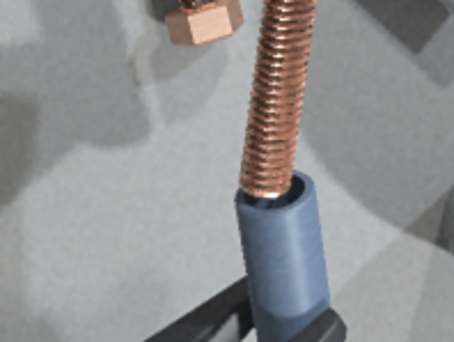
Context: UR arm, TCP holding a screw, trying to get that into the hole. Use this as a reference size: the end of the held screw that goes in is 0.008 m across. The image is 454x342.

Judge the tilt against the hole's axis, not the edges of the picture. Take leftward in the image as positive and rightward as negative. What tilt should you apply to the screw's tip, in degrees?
-15.2°
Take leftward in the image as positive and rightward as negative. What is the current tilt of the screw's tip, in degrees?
15.2°
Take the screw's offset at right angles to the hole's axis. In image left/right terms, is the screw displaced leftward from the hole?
Yes
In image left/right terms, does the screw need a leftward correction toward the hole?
No
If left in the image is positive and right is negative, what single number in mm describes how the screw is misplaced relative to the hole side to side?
+1.4 mm
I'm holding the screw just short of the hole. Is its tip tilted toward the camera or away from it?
Toward the camera.
